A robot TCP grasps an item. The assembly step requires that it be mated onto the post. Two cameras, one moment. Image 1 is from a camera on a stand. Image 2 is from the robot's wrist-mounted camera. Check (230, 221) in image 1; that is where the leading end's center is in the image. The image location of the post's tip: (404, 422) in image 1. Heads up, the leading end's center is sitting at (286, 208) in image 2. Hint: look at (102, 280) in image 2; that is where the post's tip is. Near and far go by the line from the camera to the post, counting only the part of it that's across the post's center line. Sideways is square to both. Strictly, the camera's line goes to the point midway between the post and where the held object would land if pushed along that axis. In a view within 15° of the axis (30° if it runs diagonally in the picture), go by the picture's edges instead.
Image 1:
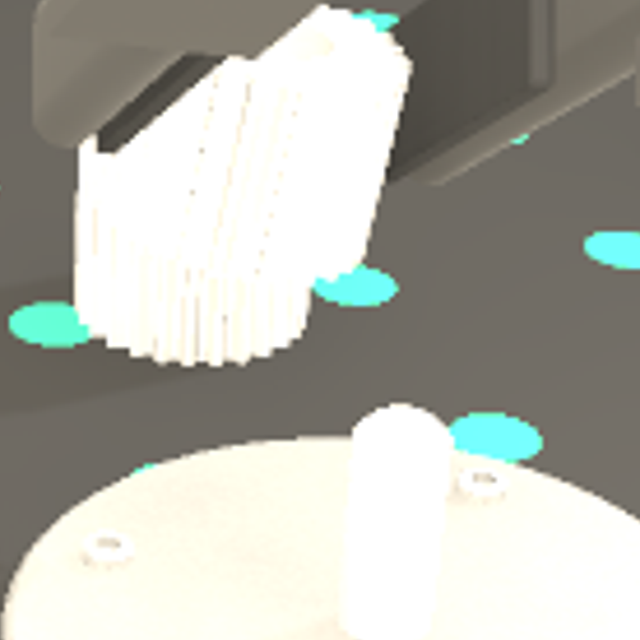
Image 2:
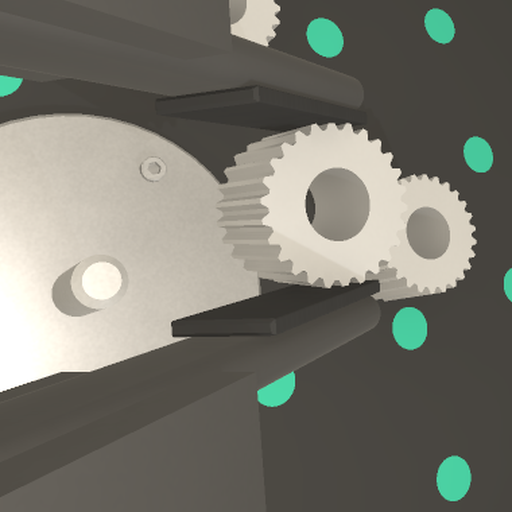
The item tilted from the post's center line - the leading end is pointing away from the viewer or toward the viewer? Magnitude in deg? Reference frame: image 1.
2° toward
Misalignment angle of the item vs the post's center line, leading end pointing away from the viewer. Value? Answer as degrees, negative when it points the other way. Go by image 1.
-2
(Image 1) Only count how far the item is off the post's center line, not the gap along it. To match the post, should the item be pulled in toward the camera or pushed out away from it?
Pulled in
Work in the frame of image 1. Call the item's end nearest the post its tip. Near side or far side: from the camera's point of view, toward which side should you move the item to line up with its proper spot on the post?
Near side
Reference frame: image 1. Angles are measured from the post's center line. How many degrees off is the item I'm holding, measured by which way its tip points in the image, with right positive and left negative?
-8°
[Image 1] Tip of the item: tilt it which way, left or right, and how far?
8° to the right
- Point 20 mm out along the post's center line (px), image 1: (425, 222)
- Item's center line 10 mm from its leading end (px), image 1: (251, 127)
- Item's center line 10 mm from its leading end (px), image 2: (311, 206)
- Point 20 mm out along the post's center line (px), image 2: (132, 266)
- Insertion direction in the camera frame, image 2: [-0.54, 0.20, 0.82]
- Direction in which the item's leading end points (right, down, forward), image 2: [-0.55, 0.05, 0.83]
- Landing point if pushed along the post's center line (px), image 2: (275, 213)
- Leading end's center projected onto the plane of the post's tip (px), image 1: (227, 267)
